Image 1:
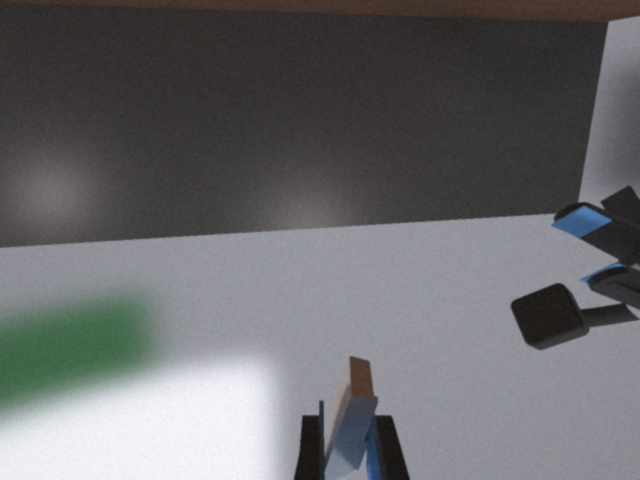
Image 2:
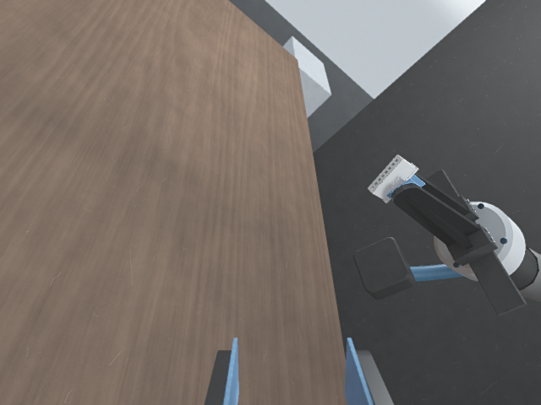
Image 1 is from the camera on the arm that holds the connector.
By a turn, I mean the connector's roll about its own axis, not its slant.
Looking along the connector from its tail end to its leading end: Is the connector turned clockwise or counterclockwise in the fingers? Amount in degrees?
16 degrees clockwise
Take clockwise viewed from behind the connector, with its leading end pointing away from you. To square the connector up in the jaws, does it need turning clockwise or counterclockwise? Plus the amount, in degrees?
16 degrees counterclockwise
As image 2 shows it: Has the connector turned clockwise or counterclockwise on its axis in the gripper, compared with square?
Counterclockwise
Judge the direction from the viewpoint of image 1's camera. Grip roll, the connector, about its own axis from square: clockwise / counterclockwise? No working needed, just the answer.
Clockwise
